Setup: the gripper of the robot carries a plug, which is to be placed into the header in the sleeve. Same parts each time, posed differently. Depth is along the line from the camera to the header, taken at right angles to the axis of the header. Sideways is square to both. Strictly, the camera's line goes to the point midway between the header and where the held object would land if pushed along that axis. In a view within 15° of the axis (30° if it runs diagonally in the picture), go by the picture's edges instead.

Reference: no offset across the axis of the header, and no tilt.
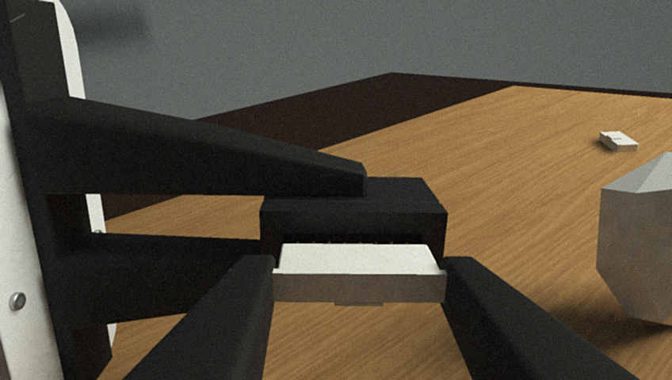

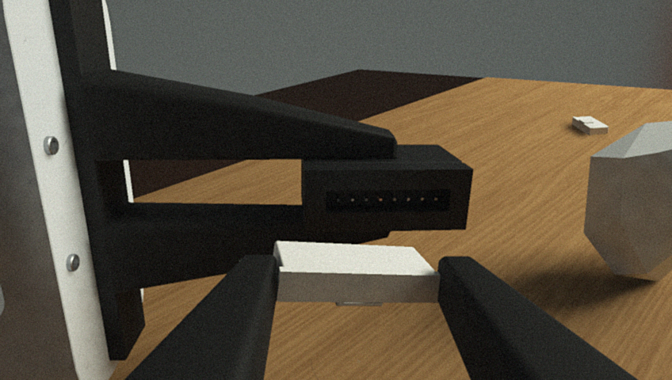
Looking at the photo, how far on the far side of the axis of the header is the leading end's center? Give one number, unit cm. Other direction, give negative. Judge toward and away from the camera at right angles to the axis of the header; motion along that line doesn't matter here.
+0.03
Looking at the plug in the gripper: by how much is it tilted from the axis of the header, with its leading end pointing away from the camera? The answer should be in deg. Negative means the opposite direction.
-4
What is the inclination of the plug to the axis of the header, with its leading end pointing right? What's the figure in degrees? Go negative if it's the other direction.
-7

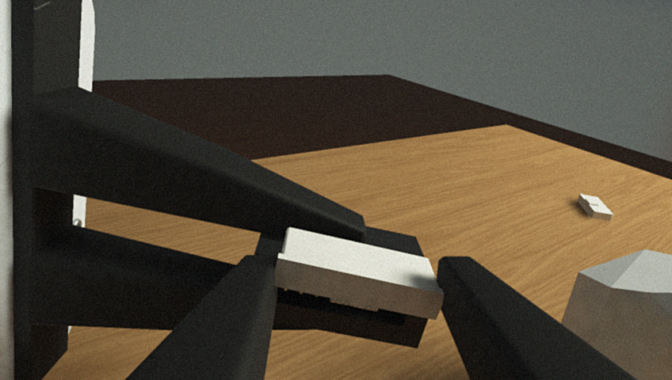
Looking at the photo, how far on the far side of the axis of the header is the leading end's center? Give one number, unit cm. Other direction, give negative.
-1.44
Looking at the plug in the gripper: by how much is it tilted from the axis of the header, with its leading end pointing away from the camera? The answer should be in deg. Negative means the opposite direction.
-2
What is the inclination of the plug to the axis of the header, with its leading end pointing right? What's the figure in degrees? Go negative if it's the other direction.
+1

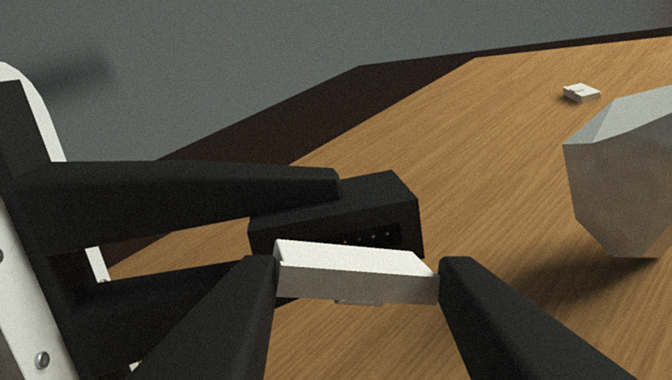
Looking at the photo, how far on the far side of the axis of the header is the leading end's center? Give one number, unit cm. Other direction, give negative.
-0.36
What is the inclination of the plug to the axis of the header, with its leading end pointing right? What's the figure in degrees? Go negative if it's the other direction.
-8

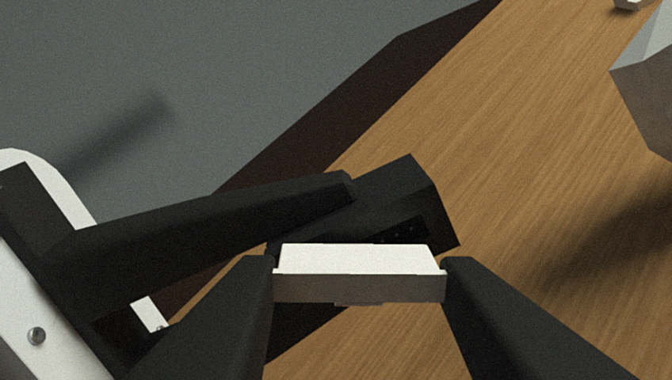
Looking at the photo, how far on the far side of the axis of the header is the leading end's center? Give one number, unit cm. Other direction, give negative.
-0.19
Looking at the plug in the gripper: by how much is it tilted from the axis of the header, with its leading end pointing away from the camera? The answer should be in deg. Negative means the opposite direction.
0
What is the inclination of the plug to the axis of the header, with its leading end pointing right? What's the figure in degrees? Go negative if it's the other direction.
0

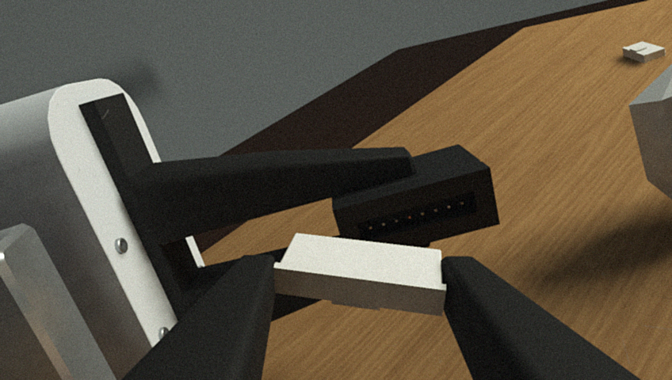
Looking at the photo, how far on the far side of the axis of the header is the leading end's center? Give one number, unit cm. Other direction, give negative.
-0.83
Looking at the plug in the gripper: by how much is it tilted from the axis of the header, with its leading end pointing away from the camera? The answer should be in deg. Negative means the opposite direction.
-3
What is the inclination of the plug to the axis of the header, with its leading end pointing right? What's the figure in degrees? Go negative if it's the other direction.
+15

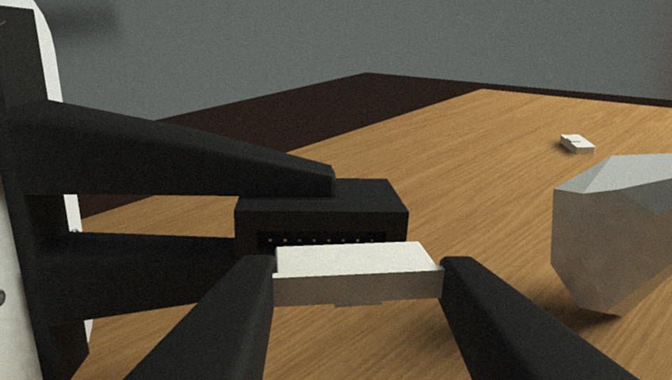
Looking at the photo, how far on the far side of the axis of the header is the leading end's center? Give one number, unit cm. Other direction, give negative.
-0.21
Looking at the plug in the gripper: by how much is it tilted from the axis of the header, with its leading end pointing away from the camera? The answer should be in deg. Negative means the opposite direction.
-1
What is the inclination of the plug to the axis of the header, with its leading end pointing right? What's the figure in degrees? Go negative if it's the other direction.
-3

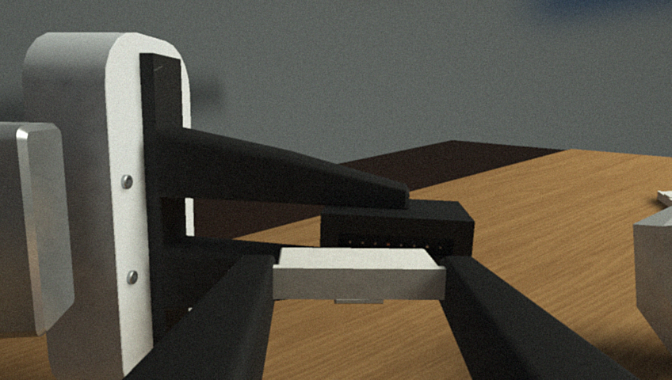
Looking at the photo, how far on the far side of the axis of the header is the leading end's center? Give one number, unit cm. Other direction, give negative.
-0.55
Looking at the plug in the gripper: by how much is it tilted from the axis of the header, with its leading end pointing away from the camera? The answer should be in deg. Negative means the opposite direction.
0
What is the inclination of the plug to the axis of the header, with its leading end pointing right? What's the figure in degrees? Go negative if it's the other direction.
-9
